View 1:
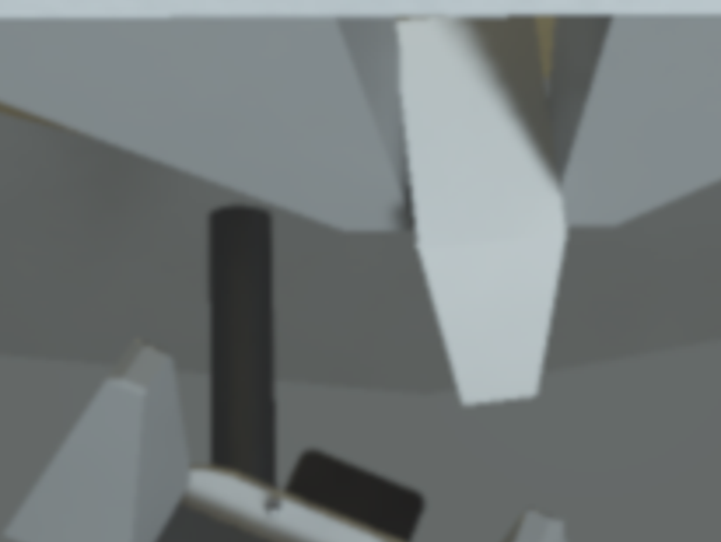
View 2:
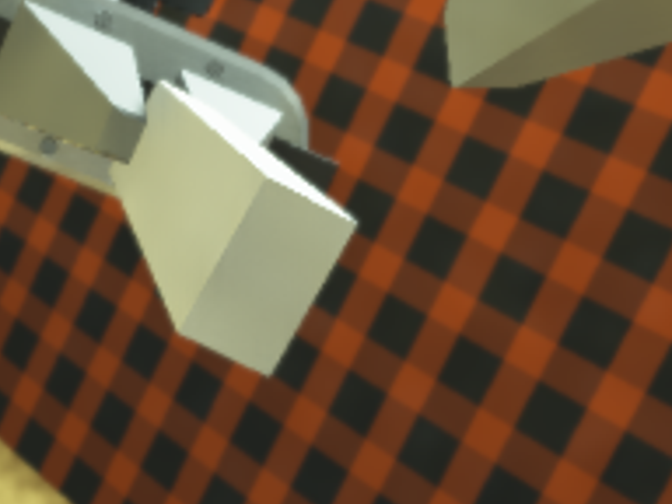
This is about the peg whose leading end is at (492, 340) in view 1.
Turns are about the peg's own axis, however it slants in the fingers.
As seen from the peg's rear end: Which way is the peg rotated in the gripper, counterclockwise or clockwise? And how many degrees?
Counterclockwise, 5 degrees
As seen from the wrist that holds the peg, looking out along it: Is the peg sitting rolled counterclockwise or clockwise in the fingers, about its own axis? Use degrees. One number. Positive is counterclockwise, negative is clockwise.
5
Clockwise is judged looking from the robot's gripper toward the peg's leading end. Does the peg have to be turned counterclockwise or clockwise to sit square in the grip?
Clockwise
